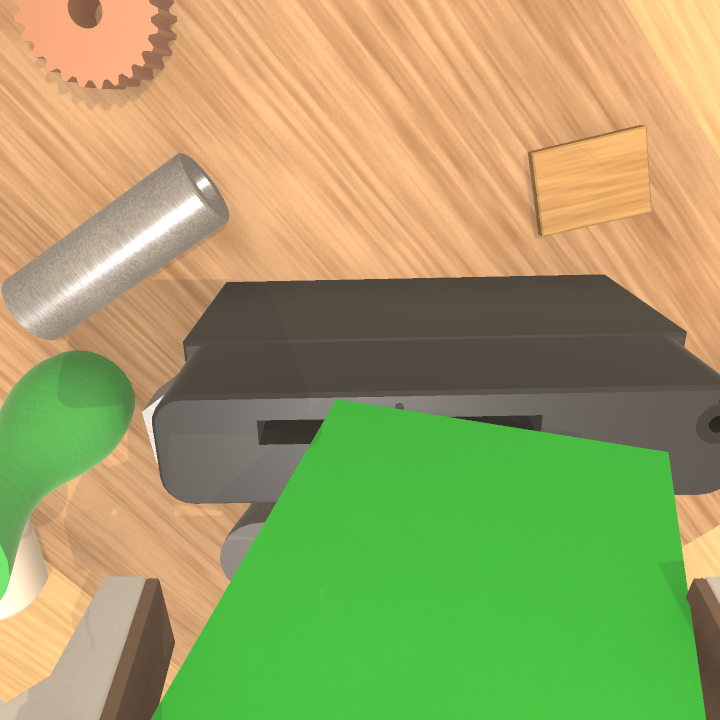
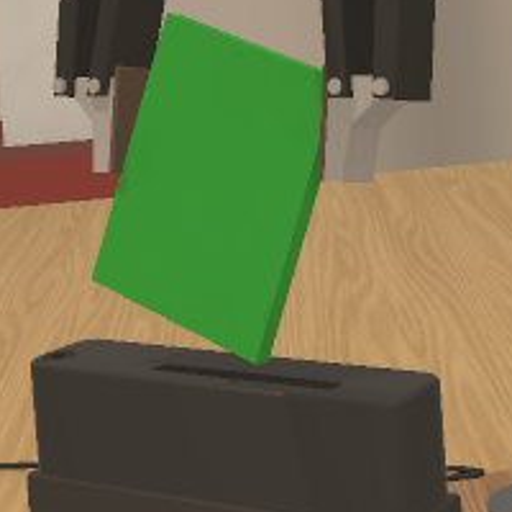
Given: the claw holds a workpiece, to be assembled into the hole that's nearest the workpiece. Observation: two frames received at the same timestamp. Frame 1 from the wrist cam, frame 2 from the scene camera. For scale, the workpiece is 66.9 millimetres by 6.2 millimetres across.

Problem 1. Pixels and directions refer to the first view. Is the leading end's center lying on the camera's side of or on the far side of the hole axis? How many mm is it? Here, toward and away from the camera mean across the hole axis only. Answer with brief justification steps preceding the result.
The first view: leading end at (490, 435), hole at (399, 430)
The second view: leading end at (177, 320), hole at (245, 376)
Let g be the gap along the axis, d the offset away from the first view's camera, and s the offset to the right in the first view
s ≈ 19.1 mm
In the first view it looks 3.3 mm out along the axis: 0.47 g + 0.87 d - 0.12 s = 3.3
In the second view it looks 18.5 mm out along the axis: 0.96 g + 0.25 d + 0.12 s = 18.5
Solving: g = 17.7 mm, d = -3.1 mm
Answer: 3.1 mm to the camera's side
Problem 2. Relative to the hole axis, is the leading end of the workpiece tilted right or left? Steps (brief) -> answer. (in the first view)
Leading end at (490, 435)
50 mm back along its center line: (444, 642)
If it were straight, that would be at (560, 610)
The difference has a component of 119.7 px left
At about 7.18 px/mm, that's 119.7 / 7.18 = 16.7 mm
Its rear end leans asin(16.7 / 50) = 20° that way, so its leading end points right
Answer: right
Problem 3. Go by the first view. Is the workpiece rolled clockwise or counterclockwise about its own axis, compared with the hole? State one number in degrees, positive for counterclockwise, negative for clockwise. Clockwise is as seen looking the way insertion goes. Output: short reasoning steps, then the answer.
Across its leading end, its midline runs from (337, 410) to (664, 463)
Matched to the hole, that would run from (337, 412) to (665, 461)
So it's rolled about 1° clockwise
Answer: -1
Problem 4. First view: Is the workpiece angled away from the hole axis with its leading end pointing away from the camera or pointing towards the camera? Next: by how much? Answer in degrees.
6° towards
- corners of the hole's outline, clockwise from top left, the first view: (256, 420), (542, 415), (540, 439), (258, 444)
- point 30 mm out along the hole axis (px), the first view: (408, 502)
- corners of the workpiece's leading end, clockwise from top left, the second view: (90, 280), (105, 278), (268, 362), (255, 364)
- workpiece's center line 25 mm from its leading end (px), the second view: (200, 239)
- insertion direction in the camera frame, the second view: [0.07, 1.00, 0.05]
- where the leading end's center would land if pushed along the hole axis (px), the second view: (181, 378)
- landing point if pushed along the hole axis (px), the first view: (475, 398)
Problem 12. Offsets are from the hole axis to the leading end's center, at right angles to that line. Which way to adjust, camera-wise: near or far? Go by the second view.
Near.
